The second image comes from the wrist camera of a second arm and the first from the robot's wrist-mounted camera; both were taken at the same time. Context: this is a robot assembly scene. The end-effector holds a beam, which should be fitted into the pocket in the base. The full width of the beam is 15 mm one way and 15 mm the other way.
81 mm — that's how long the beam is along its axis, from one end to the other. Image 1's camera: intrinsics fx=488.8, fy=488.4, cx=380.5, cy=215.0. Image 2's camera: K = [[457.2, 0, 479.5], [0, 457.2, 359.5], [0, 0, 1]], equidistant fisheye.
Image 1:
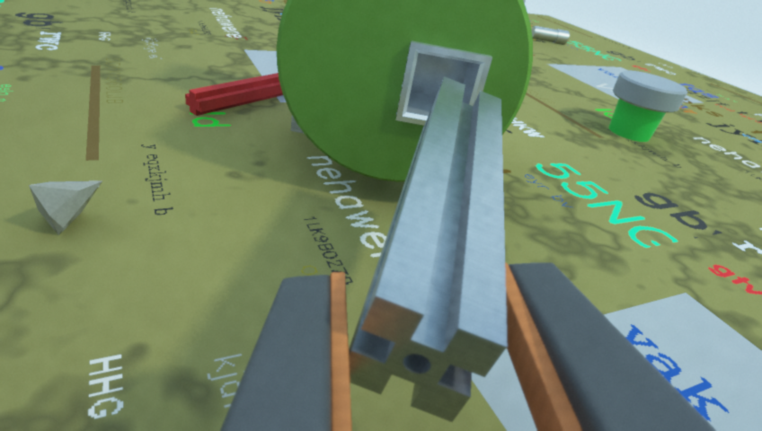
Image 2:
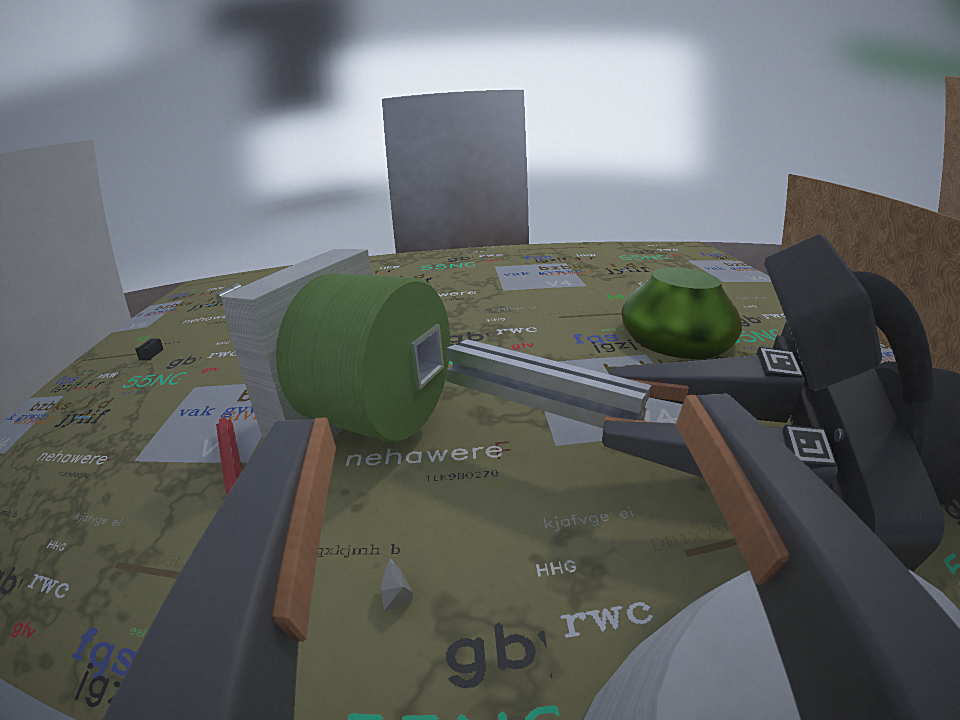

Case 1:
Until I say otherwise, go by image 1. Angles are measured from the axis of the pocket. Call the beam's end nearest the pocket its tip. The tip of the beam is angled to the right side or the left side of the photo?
It is angled to the right side.
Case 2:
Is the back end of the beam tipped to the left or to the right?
left
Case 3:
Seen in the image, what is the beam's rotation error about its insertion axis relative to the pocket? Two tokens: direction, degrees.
clockwise 8.8
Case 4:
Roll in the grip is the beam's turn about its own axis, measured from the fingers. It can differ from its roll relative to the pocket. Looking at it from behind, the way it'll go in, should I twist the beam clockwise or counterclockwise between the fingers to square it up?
counterclockwise
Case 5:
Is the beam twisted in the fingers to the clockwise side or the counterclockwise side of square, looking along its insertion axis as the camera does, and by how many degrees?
the clockwise side, 18.5 degrees
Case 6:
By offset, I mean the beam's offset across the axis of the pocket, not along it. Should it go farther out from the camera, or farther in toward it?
Farther in toward the camera, 4.0 mm.
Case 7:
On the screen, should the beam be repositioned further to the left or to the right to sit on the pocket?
It should be repositioned further to the left.
